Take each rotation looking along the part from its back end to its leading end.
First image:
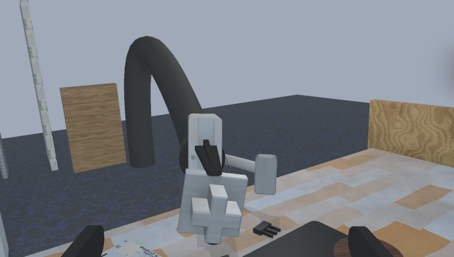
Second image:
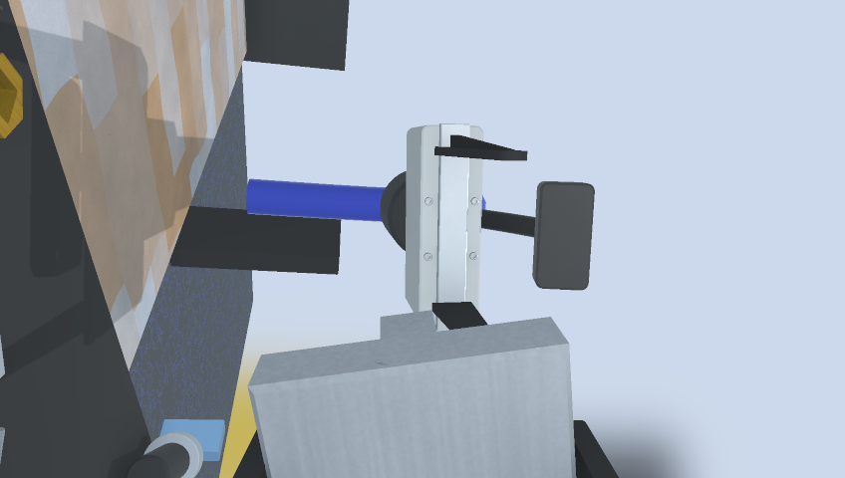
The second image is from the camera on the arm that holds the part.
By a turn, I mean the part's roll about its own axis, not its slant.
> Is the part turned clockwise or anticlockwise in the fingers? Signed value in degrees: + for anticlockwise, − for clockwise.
+8
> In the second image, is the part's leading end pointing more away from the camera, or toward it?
Away
